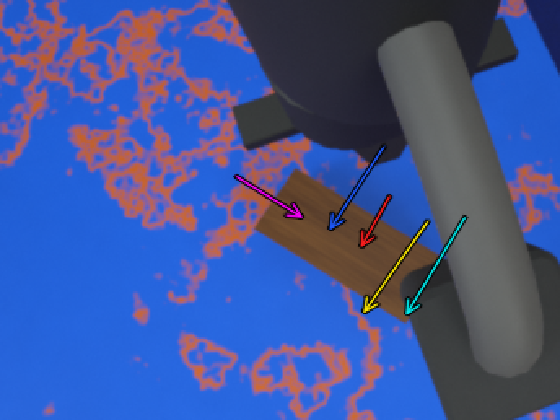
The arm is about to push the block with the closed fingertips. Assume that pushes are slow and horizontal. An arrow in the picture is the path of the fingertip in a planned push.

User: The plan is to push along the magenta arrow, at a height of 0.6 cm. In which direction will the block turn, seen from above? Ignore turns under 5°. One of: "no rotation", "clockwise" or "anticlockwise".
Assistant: no rotation
